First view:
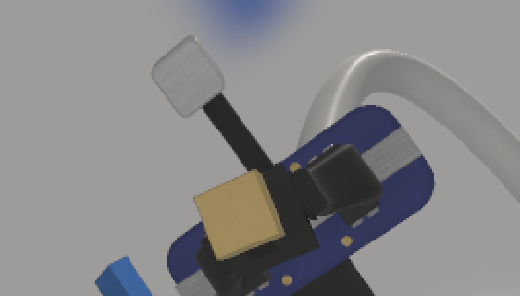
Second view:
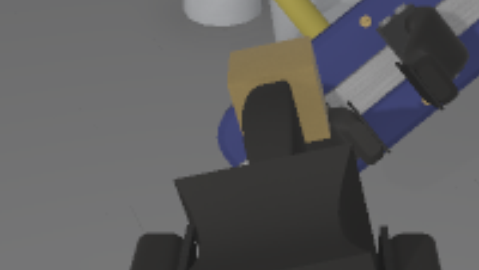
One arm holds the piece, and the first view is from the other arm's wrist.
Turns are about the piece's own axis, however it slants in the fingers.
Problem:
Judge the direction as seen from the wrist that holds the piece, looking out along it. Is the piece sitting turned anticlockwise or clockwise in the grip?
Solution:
Anticlockwise
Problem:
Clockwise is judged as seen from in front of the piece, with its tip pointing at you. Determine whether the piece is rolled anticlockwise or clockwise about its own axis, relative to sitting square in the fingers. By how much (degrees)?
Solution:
Clockwise, 12.5°
